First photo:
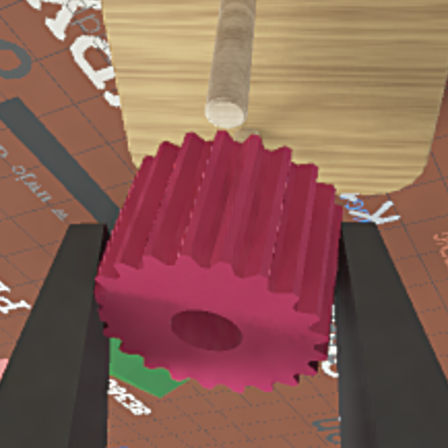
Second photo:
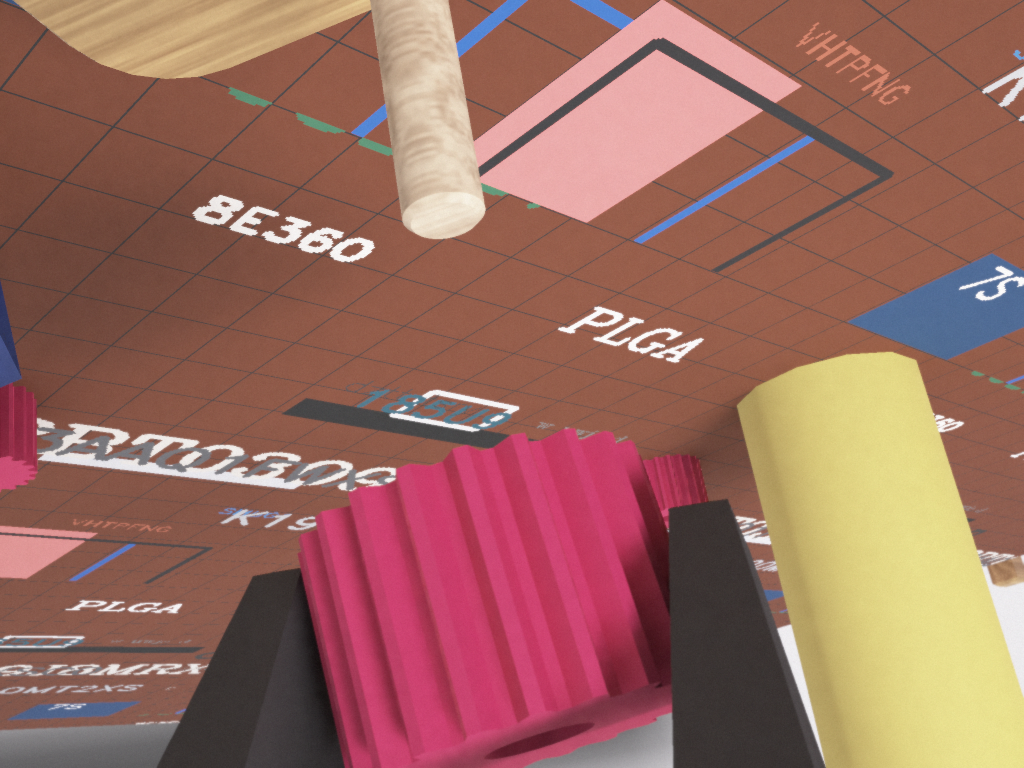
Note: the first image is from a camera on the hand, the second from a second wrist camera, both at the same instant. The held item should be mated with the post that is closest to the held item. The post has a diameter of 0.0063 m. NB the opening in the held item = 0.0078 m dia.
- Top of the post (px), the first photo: x=225, y=115
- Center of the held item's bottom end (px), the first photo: x=236, y=207
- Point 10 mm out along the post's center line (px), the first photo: x=220, y=165
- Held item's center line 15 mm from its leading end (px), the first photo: x=210, y=314
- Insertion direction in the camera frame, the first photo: [0.07, -0.70, 0.71]
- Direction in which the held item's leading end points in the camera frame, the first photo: [0.19, -0.68, 0.71]
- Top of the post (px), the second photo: x=445, y=221
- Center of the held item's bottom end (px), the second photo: x=472, y=509
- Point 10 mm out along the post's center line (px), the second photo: x=464, y=340
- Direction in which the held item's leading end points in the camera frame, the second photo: [-0.28, -0.87, 0.40]
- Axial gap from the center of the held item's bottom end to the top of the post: 21.0 mm
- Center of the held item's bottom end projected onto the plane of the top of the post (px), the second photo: x=433, y=258
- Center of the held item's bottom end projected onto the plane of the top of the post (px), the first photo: x=246, y=92
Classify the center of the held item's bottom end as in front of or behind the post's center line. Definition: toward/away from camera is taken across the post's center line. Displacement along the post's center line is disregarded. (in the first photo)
In front
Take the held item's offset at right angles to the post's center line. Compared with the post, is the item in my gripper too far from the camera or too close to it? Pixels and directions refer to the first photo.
It's too close to the camera.
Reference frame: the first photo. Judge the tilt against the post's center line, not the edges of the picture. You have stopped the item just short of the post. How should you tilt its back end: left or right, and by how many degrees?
Right, 7°
